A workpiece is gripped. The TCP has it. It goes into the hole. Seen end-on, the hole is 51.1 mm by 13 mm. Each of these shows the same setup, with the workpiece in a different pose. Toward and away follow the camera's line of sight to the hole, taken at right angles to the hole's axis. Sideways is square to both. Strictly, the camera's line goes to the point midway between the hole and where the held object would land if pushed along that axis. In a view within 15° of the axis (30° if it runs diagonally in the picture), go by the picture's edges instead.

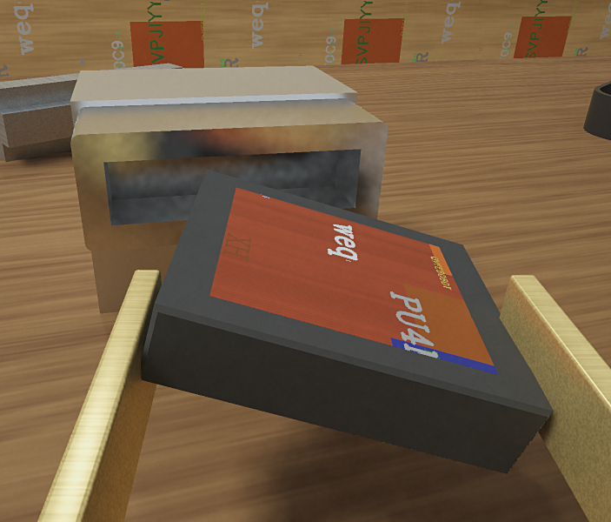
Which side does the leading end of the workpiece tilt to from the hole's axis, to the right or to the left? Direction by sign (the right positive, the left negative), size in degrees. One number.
15.2

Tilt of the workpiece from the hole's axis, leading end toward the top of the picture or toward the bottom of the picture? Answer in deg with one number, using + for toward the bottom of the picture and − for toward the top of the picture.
-0.8

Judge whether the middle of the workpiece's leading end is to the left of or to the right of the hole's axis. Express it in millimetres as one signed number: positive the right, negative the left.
14.6

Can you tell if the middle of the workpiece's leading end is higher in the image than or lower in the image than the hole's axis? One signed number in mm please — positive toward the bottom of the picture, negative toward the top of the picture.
5.6
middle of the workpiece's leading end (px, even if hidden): [327, 233]
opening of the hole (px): [238, 186]
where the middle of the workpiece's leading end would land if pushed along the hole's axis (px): [307, 206]
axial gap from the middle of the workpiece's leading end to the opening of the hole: 13.7 mm

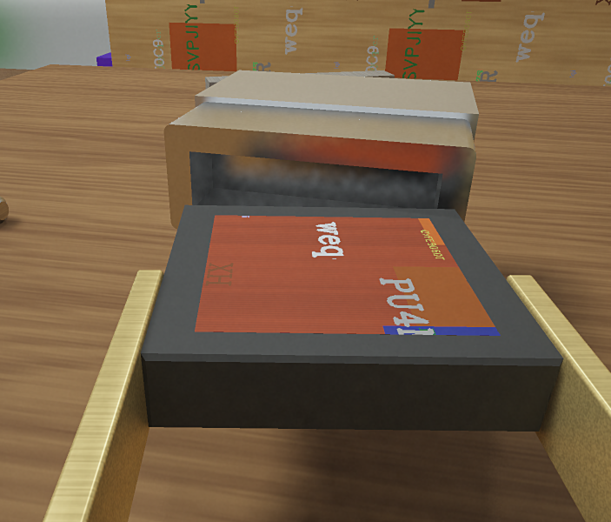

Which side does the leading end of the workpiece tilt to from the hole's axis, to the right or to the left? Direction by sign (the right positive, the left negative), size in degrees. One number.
-14.3

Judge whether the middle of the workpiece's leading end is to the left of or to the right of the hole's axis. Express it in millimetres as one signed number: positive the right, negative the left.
5.2

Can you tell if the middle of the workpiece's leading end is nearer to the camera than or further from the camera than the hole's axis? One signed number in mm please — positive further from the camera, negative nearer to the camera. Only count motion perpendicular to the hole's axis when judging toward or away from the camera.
2.4
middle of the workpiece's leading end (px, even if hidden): [317, 234]
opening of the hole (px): [308, 192]
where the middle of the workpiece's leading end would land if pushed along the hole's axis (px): [326, 213]
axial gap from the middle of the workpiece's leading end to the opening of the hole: 10.5 mm

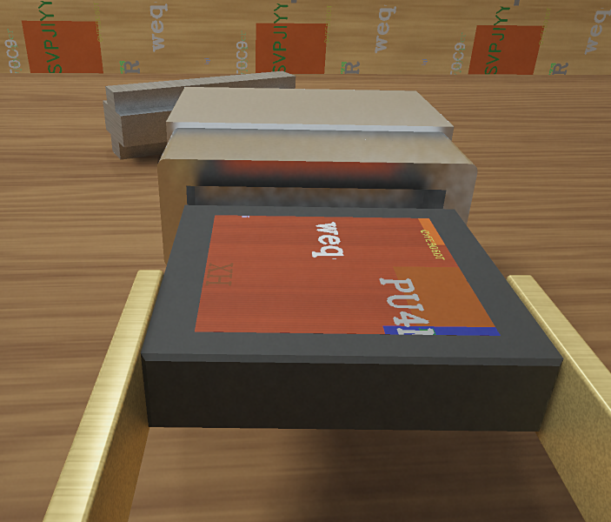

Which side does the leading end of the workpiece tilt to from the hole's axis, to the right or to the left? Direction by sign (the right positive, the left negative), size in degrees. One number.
0.0

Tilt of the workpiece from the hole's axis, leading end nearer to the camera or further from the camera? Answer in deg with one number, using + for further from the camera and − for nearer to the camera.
0.0

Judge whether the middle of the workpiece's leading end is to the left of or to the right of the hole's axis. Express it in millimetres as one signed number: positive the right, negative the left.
0.0

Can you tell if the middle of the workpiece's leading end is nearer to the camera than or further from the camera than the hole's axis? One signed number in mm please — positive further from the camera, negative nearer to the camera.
0.0
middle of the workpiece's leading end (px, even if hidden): [317, 234]
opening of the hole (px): [314, 218]
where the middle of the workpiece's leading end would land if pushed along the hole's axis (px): [314, 218]
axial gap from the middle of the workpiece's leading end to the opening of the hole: 7.3 mm

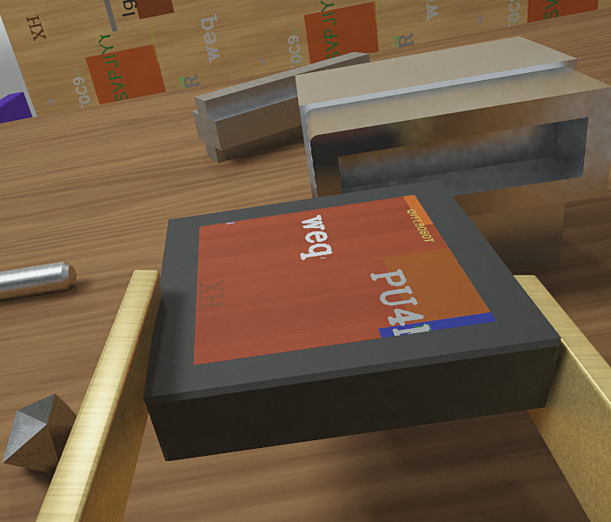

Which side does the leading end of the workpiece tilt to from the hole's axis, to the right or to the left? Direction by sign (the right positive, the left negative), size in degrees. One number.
-2.9

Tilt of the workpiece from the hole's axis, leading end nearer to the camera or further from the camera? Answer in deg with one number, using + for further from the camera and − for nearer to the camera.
-6.0

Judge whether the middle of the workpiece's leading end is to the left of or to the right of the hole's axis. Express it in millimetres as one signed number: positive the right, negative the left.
-32.2
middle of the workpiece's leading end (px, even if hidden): [305, 225]
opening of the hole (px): [460, 166]
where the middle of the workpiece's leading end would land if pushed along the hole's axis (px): [302, 186]
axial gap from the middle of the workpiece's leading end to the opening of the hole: 19.7 mm

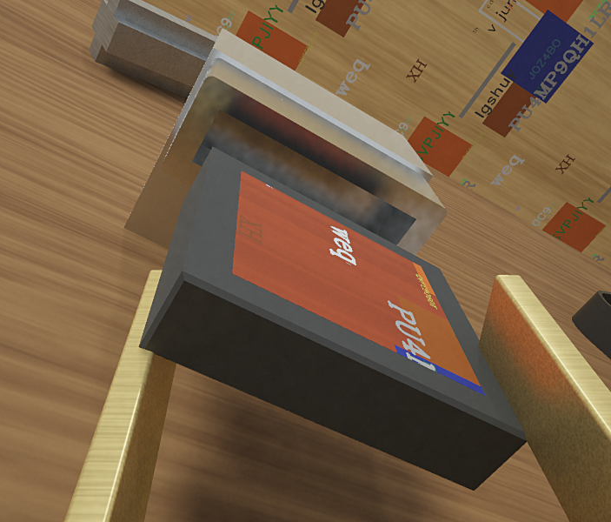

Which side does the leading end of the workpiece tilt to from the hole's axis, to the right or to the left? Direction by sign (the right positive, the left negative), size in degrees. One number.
-0.1

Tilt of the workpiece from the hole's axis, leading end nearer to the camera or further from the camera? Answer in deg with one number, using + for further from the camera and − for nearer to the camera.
0.1

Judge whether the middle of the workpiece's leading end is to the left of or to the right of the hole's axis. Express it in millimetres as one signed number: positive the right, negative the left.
0.1

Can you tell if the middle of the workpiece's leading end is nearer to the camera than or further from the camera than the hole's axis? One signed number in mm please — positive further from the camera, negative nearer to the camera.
0.0
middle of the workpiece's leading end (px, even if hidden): [315, 234]
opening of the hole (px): [307, 191]
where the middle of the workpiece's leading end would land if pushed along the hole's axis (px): [307, 190]
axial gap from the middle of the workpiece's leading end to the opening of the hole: 22.1 mm

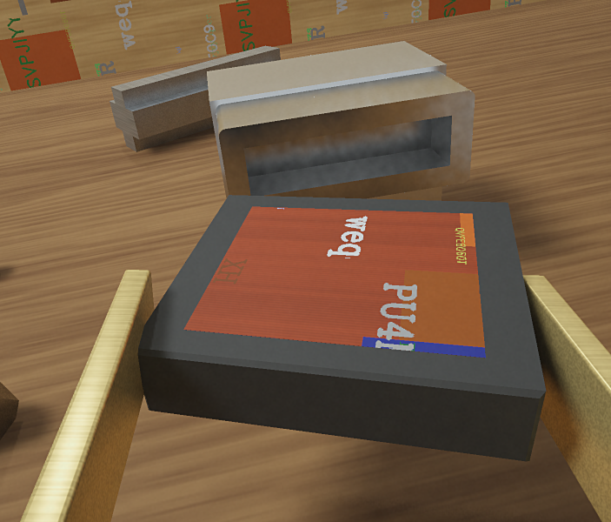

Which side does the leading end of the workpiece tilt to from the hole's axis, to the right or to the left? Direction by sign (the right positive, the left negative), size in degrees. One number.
19.1

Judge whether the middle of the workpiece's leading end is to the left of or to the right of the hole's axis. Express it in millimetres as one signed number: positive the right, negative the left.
-5.5

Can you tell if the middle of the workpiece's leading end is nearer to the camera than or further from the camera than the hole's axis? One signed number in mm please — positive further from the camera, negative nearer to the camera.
-4.8
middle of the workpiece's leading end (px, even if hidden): [360, 225]
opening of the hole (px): [349, 157]
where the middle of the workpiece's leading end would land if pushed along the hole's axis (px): [321, 154]
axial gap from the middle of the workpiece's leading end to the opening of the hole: 38.6 mm

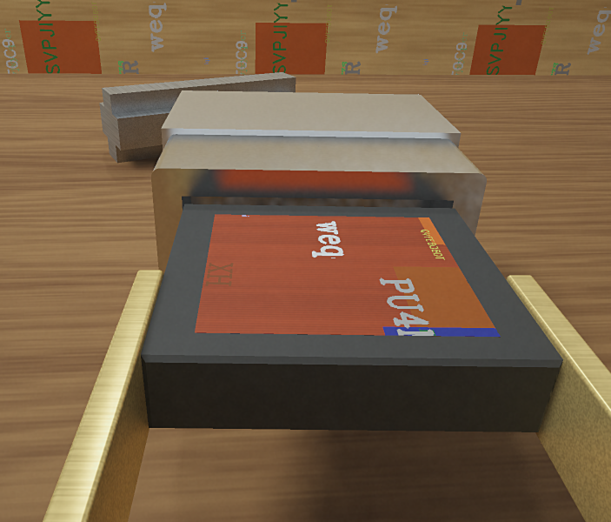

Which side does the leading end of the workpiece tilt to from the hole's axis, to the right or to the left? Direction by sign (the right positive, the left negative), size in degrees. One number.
0.1

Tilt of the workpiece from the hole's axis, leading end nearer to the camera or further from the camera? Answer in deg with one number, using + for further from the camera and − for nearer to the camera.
-0.4

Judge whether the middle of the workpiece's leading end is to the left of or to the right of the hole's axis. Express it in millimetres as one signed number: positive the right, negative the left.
0.2

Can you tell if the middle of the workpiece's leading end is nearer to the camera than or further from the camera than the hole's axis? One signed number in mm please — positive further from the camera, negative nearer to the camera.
0.0
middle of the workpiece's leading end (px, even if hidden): [317, 233]
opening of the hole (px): [315, 229]
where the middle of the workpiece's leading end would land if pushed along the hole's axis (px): [316, 229]
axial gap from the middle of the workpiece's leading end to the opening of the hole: 1.7 mm

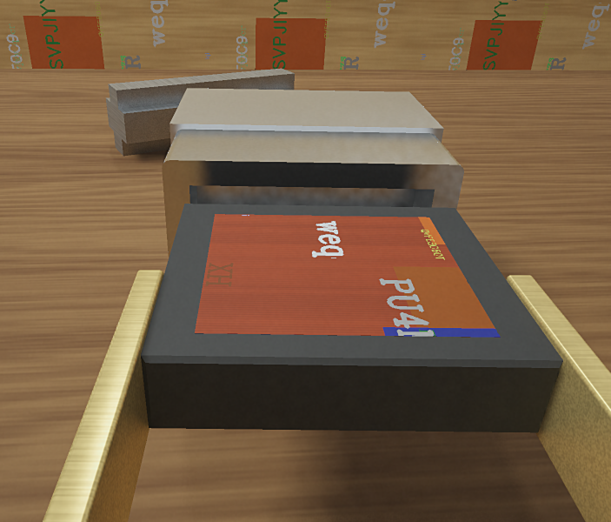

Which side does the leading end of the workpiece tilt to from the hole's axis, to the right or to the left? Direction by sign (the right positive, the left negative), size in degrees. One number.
0.0

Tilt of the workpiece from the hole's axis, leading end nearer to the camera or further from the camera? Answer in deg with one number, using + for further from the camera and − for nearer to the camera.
0.0

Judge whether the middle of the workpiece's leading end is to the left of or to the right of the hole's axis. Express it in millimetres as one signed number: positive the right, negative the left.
0.8

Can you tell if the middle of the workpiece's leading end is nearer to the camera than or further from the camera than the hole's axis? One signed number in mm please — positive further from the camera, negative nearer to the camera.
-2.8
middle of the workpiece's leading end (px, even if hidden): [317, 232]
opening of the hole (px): [310, 215]
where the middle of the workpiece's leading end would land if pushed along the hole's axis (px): [312, 203]
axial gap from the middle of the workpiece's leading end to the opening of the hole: 13.8 mm
